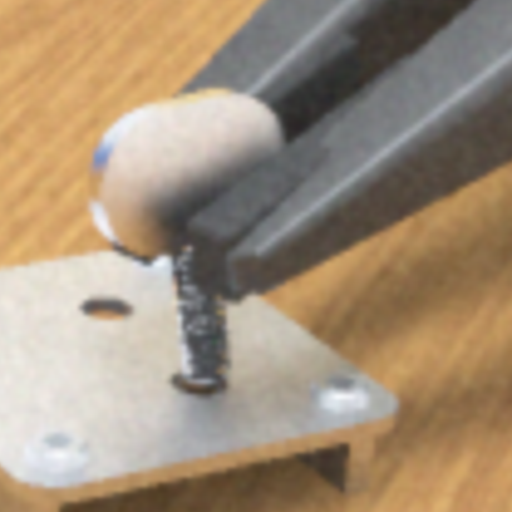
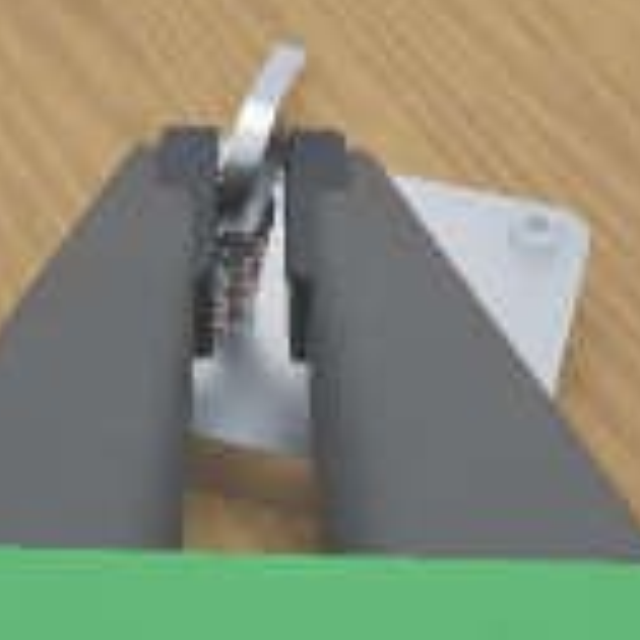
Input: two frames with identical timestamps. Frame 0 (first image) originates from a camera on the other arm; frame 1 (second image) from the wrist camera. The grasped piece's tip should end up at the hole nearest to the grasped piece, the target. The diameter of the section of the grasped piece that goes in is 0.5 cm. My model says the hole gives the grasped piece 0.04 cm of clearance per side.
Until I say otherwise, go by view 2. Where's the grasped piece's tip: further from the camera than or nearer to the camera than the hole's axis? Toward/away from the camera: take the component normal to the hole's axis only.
nearer
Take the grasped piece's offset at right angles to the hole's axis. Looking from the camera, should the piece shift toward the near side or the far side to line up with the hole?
Far side
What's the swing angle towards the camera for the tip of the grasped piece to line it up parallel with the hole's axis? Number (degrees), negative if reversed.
-4
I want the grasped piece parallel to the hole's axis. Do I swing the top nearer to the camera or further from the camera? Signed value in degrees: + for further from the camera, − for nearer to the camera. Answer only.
-4
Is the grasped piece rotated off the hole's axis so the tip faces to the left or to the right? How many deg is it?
8° left
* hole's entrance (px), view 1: (199, 382)
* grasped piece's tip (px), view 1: (207, 374)
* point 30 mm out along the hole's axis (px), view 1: (221, 96)
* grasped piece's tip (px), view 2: (226, 315)
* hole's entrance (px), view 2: (226, 310)
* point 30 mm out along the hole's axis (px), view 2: (232, 64)
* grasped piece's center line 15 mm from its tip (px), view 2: (253, 192)
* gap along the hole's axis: 1 mm
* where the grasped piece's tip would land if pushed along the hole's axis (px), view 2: (226, 318)
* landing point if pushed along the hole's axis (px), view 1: (207, 379)
